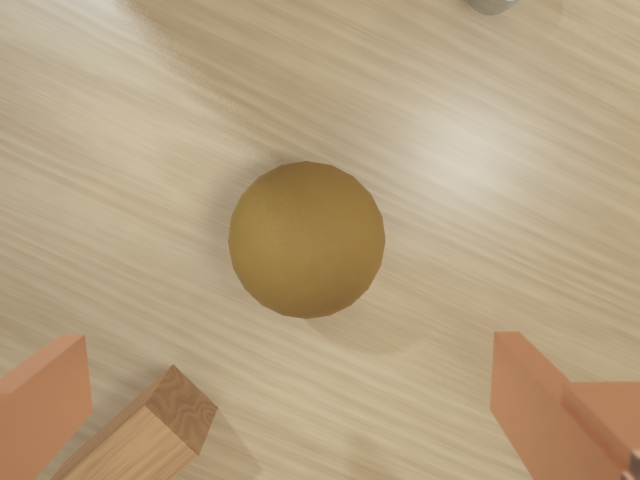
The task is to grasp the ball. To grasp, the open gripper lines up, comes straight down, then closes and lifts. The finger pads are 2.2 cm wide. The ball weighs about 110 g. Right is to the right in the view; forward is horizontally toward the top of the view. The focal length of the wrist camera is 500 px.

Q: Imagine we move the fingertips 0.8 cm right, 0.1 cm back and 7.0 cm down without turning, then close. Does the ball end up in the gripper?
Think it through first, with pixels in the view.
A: Open fingertips: (187, 297) and (453, 294)
Their height above the table: 5.9 cm
Way in: clear.
The fingers overlap it by 0.9 cm from their tips.
They meet a corner or a slope.
That's too steep for friction to hold.
Answer: No
